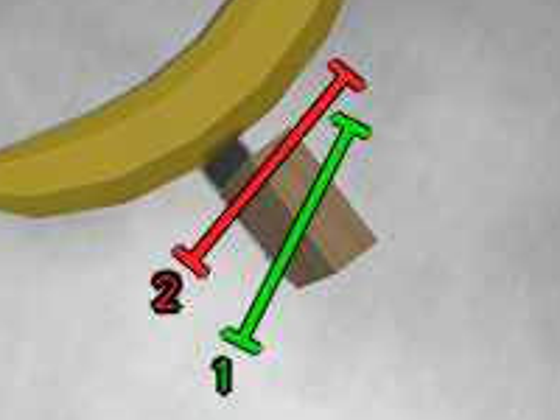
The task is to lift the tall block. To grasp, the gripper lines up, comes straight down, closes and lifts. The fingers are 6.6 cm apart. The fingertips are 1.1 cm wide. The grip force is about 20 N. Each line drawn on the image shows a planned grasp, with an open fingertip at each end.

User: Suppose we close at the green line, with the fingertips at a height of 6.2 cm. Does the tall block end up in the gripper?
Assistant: Yes
